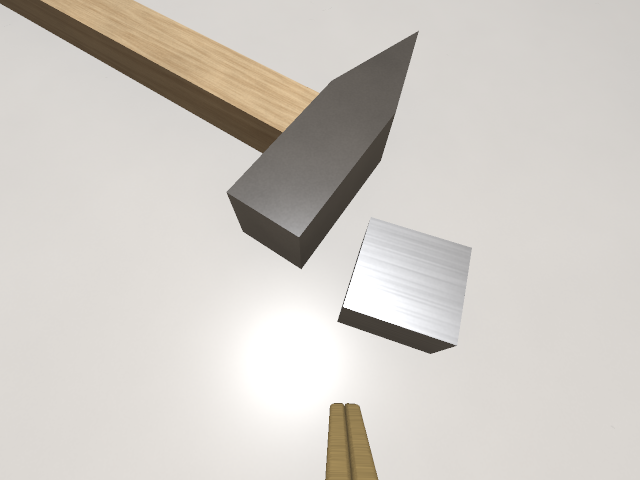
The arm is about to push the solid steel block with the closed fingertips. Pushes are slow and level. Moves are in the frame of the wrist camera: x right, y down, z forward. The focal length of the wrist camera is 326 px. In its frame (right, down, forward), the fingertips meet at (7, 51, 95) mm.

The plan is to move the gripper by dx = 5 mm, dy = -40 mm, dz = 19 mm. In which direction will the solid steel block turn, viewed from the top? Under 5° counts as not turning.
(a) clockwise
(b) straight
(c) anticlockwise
a

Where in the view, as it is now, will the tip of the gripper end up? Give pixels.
(354, 270)

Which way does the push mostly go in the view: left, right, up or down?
up

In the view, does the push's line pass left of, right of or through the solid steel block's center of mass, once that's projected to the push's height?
Left of it

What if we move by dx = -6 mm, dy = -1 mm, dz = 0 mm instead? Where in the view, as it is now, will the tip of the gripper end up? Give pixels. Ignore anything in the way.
(323, 413)

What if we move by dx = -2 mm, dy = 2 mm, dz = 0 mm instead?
(338, 420)
